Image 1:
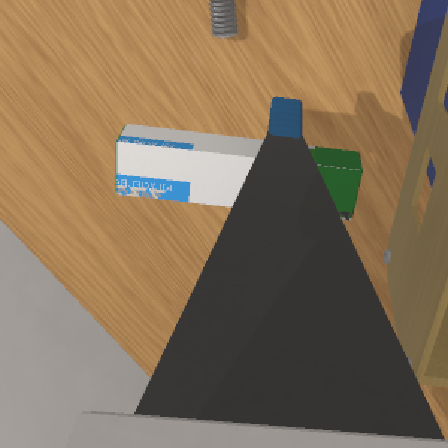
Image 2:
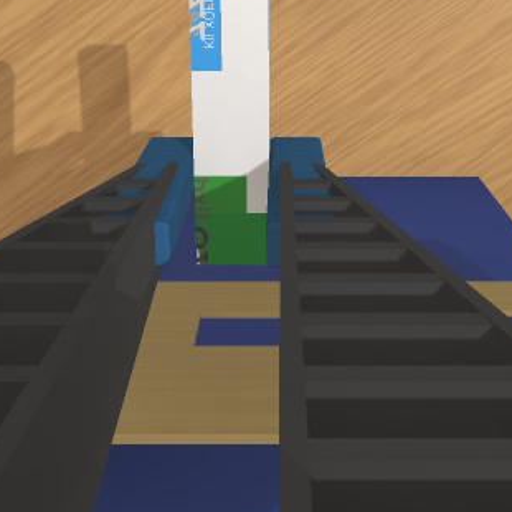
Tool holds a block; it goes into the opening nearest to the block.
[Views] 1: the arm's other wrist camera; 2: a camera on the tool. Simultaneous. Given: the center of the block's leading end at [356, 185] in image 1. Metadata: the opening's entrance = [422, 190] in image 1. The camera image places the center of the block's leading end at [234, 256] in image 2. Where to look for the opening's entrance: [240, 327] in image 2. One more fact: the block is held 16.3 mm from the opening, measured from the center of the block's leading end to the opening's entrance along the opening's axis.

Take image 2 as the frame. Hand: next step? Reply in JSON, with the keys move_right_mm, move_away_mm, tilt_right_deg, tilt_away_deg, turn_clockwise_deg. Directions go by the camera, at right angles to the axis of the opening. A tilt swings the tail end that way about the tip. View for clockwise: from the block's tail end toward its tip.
{"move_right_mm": 1.0, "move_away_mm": -0.2, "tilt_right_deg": 0, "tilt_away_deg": 0, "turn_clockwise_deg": 0}
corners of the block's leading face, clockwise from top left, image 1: [360, 154], [362, 170], [352, 217], [350, 199]
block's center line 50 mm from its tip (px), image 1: [150, 162]
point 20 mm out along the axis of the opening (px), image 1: [342, 181]
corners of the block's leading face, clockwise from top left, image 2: [203, 247], [268, 247], [267, 265], [199, 265]
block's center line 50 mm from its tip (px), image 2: [230, 14]
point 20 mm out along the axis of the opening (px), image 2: [239, 240]
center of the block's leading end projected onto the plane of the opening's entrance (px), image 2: [235, 327]
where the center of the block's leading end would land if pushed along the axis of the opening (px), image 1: [421, 193]

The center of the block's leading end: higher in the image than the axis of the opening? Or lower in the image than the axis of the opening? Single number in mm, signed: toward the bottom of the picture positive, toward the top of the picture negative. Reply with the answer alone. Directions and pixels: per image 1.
+0.8

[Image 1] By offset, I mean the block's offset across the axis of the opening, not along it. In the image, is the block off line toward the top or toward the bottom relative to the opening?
Toward the bottom
